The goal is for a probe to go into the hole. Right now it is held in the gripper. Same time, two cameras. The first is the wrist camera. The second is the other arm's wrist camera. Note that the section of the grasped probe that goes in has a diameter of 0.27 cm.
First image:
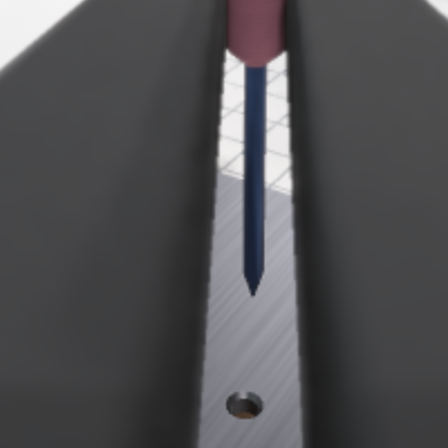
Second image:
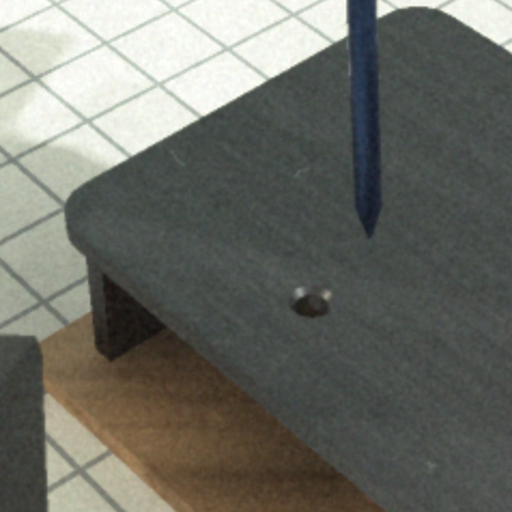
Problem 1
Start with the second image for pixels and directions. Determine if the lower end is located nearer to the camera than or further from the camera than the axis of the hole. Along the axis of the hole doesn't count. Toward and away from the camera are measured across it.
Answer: Nearer

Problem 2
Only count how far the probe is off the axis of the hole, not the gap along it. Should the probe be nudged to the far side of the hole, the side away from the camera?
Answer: Yes
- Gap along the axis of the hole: 11.9 mm
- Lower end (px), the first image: (252, 296)
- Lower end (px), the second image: (369, 237)
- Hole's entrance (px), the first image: (244, 404)
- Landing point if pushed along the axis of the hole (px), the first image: (251, 370)
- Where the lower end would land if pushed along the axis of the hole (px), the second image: (364, 321)
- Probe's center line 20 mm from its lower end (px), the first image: (254, 166)
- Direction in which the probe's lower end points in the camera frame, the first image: [0.01, 0.92, 0.40]
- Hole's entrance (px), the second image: (311, 301)
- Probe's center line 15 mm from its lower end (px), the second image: (365, 116)

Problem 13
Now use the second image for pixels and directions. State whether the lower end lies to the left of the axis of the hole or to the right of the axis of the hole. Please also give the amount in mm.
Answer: 5.6 mm right

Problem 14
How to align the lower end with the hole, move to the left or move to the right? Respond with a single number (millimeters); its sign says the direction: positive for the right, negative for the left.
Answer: -5.6
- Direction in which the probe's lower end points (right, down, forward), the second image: [0.09, 0.68, 0.73]
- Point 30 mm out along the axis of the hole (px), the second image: (318, 72)
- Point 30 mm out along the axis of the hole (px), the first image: (246, 200)
